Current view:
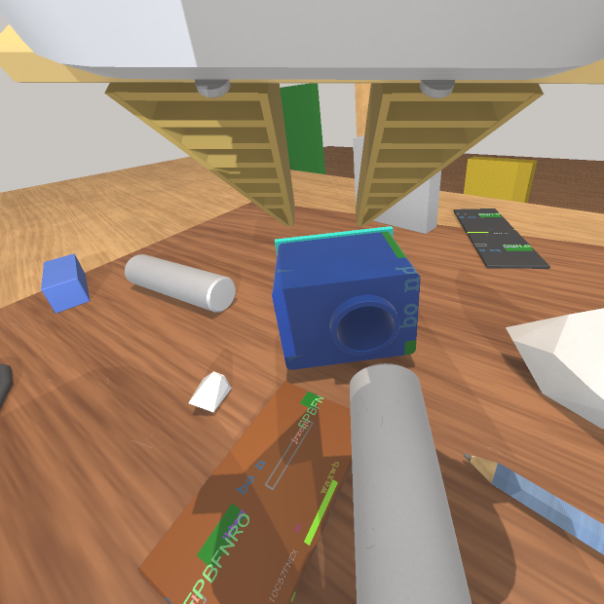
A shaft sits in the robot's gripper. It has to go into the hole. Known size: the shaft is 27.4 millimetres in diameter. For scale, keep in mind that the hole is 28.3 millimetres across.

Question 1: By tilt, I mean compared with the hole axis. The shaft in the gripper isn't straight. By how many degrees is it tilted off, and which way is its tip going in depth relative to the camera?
7°, tip toward the camera

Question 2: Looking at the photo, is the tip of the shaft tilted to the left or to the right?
To the right.

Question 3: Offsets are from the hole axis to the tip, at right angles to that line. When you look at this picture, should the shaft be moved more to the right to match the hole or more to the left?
left

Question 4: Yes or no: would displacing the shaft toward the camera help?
Yes
